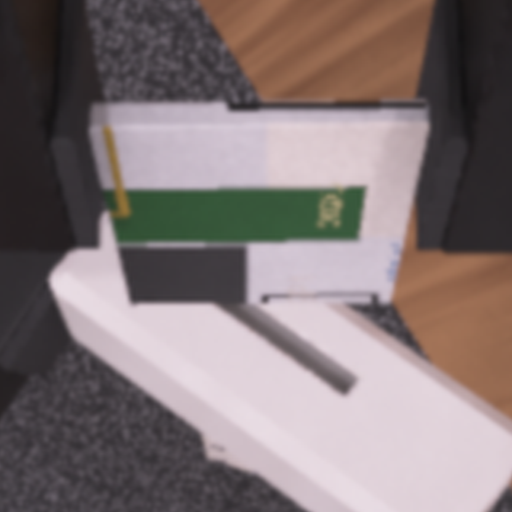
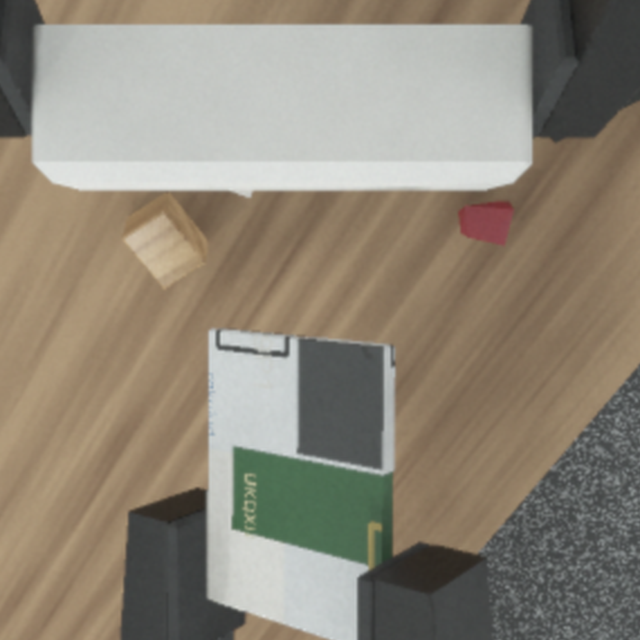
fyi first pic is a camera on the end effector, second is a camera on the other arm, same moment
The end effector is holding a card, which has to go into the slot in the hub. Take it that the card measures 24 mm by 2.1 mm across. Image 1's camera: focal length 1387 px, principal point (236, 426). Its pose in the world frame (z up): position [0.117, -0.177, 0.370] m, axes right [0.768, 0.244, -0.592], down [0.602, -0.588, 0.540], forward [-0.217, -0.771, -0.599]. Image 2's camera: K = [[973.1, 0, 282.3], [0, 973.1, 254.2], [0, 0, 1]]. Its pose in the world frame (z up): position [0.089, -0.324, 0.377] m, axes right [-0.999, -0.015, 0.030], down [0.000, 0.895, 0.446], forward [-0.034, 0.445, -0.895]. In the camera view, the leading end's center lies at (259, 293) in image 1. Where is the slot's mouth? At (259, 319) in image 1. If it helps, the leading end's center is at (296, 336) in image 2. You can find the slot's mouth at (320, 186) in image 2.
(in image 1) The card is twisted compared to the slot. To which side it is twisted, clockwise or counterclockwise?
Counterclockwise
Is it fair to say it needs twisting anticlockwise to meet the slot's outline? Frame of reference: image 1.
No
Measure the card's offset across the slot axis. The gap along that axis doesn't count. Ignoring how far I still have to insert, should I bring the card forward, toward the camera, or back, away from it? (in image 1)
I should bring it back.
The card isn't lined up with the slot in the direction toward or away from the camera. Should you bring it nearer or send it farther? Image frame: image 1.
Farther
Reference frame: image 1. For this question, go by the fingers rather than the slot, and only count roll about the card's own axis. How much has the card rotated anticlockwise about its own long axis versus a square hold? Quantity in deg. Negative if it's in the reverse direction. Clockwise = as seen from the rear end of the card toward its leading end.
1
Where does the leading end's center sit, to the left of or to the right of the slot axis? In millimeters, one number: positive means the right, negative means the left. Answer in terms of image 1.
0.2
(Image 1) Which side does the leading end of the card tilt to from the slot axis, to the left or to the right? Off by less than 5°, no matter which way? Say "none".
none
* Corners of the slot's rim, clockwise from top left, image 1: (175, 246), (360, 376), (345, 395), (160, 264)
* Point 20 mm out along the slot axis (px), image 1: (254, 238)
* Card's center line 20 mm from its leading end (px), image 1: (258, 192)
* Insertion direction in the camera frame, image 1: [0.04, 0.30, 0.95]
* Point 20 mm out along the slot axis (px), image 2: (320, 363)
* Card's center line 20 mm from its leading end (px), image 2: (294, 516)
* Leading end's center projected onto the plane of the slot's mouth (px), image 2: (296, 185)
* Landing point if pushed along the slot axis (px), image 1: (263, 355)
